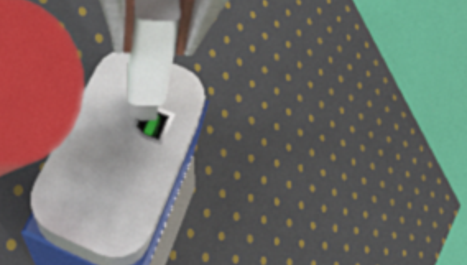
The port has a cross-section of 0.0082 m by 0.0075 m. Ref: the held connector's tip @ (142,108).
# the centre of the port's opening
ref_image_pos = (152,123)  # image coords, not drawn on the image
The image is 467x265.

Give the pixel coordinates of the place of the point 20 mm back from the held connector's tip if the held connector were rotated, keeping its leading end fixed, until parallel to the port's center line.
(146,72)
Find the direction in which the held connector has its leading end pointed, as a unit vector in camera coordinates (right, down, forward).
[-0.05, 0.63, 0.77]
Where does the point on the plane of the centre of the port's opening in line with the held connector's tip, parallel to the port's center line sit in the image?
(142,109)
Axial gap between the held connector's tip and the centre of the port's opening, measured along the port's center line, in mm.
0.7 mm
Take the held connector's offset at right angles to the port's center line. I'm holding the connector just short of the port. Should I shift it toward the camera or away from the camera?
I should shift it toward the camera.
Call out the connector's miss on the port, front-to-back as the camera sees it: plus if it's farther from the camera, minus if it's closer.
+3.9 mm
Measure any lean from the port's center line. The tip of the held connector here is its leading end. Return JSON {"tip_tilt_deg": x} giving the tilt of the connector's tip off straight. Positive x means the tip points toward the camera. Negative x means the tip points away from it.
{"tip_tilt_deg": 6.6}
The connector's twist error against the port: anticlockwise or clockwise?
The twist error is anticlockwise.
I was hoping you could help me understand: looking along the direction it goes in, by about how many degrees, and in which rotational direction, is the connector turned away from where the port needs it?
22.6° counterclockwise
